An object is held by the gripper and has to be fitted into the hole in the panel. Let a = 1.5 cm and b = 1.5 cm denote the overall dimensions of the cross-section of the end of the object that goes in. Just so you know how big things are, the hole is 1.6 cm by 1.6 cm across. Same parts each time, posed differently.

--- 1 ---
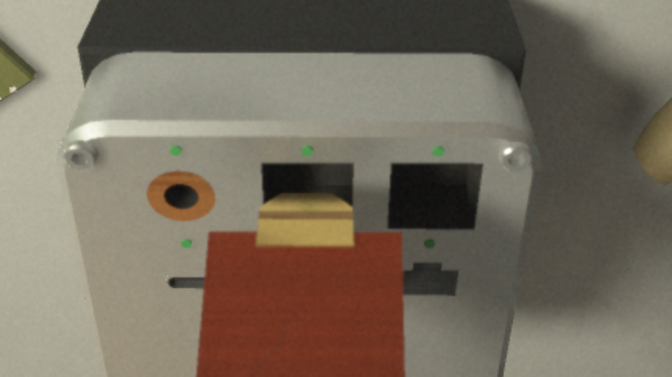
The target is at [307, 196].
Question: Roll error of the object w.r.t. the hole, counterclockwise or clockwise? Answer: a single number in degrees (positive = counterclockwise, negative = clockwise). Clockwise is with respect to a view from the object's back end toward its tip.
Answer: 0
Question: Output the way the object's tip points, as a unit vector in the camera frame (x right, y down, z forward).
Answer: [-0.01, -0.50, 0.87]

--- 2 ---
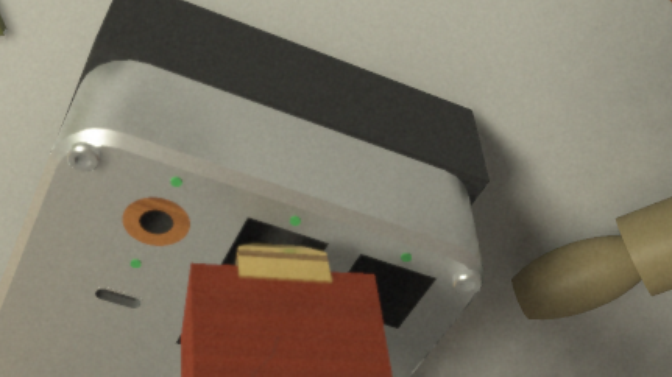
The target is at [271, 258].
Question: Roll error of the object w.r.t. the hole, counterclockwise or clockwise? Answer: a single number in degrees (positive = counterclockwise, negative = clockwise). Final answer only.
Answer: +15
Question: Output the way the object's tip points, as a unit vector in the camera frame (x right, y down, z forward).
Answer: [-0.13, -0.27, 0.95]

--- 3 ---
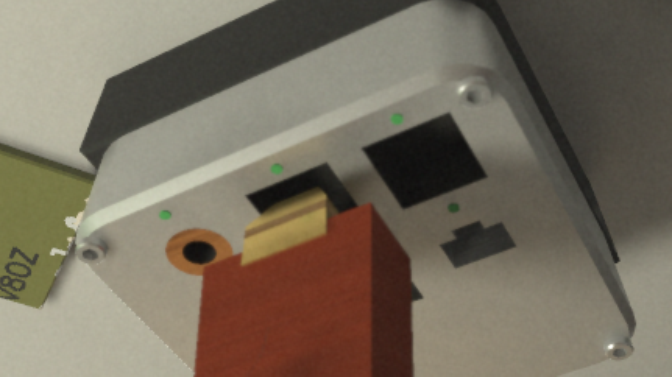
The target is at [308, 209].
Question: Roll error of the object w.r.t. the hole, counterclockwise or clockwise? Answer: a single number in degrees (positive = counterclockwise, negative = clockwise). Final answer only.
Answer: 0
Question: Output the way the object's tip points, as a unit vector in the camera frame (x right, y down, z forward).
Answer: [0.00, -0.50, 0.87]

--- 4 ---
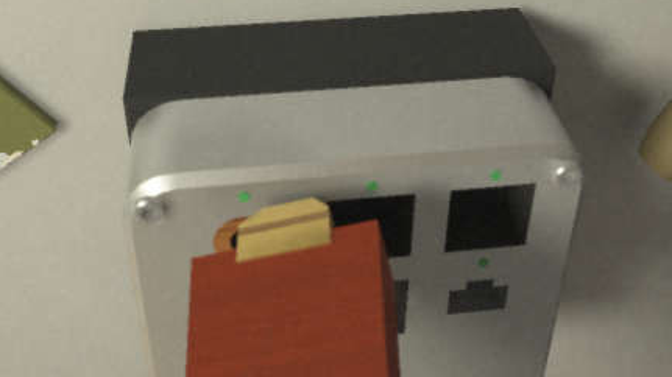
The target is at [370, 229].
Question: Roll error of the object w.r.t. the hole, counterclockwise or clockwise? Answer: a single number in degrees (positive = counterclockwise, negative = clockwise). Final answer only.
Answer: +13
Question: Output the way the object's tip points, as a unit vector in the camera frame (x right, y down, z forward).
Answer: [-0.05, -0.46, 0.89]

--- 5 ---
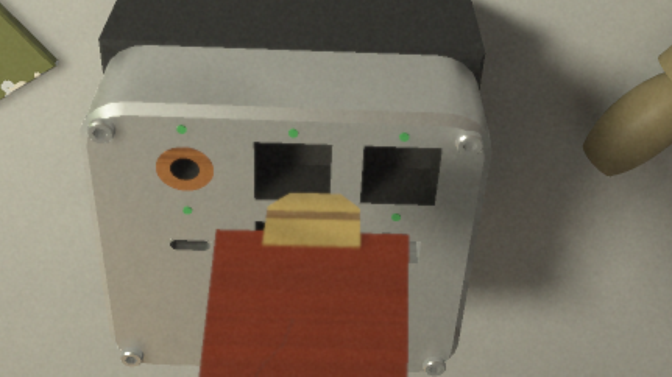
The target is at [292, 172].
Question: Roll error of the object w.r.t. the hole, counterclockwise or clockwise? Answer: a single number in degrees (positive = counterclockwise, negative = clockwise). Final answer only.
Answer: +2
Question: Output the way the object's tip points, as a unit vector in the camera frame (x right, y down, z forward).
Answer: [0.02, -0.50, 0.87]

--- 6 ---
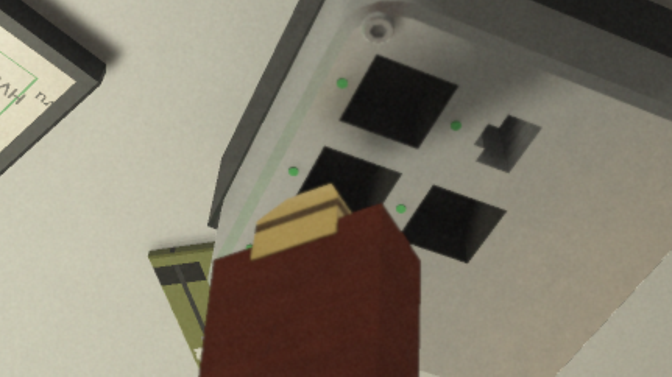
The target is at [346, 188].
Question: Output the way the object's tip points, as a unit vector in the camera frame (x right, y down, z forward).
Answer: [0.04, -0.52, 0.85]

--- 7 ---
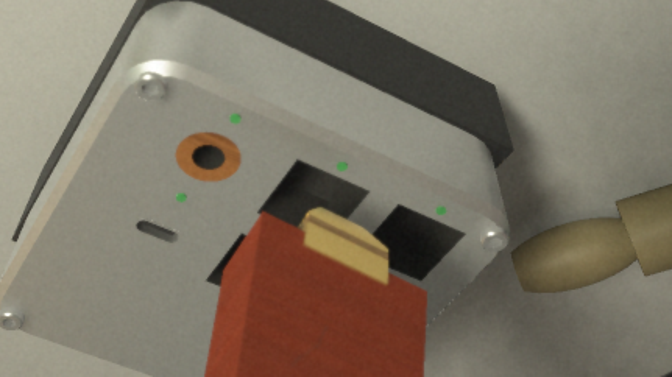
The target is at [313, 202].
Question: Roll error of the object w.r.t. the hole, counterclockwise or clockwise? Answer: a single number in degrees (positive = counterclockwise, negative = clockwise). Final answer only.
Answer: +2
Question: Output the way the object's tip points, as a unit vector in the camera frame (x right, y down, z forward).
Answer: [0.07, -0.40, 0.91]

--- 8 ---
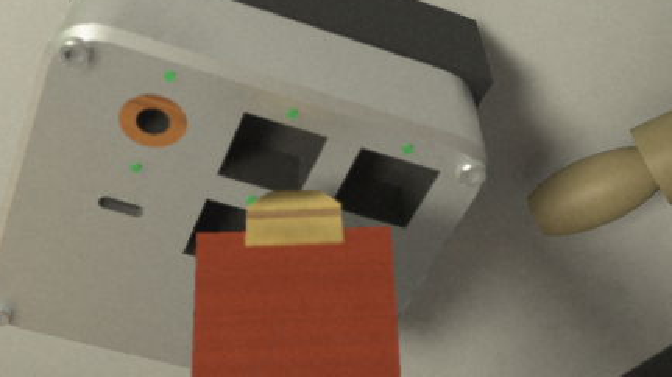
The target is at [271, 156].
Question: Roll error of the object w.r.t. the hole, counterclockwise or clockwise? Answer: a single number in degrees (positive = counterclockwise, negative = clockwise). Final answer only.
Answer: +21
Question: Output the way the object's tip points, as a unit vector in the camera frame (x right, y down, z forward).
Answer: [-0.05, -0.51, 0.86]
